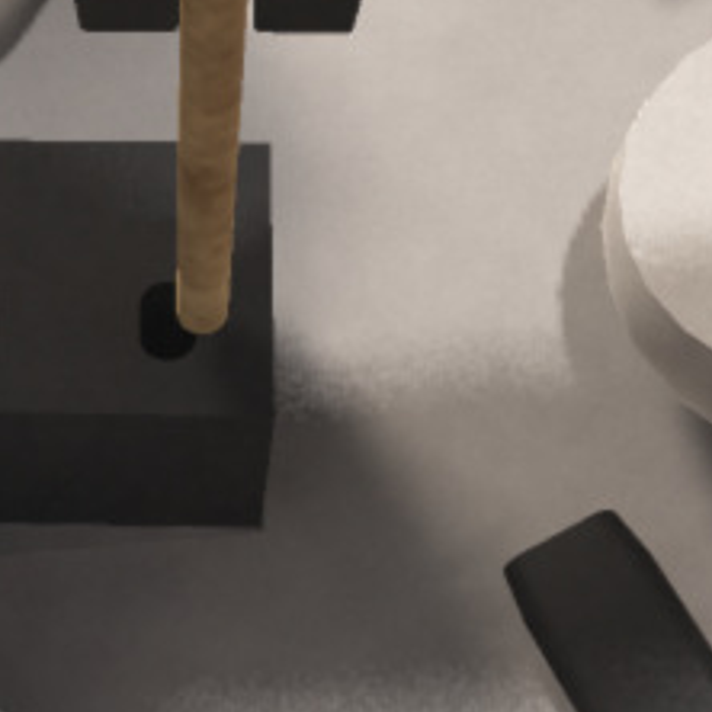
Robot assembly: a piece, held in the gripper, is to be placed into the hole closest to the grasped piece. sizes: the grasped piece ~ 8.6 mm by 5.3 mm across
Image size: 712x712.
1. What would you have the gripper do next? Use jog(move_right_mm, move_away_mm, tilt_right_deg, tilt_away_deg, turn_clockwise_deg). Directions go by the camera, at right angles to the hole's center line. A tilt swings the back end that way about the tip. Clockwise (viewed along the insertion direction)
jog(-3.6, -1.2, 0, 0, 0)
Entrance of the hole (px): (167, 320)
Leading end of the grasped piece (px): (202, 298)
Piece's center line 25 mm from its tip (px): (206, 178)
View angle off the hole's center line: 26 degrees
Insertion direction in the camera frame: [0.03, 0.50, 0.87]

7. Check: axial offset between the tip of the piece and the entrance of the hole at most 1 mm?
No
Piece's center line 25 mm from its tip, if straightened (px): (206, 178)
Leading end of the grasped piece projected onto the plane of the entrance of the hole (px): (201, 311)
